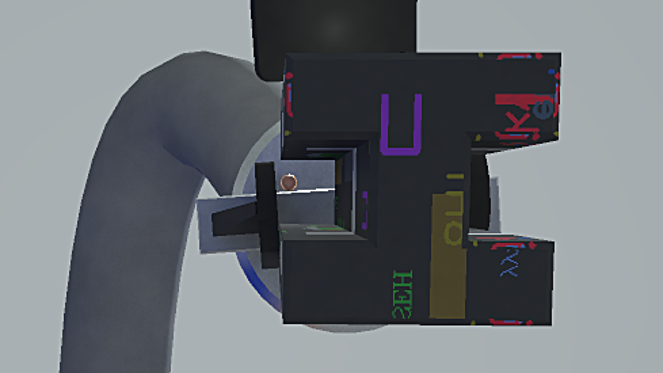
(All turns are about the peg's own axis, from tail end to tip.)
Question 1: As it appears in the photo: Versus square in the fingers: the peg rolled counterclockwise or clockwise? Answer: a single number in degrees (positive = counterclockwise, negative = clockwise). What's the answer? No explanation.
-4
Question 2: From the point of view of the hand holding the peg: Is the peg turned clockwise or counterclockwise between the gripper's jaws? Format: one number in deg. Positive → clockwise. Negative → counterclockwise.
-4
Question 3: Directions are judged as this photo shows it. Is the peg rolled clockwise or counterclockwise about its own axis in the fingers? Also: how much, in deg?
4° clockwise
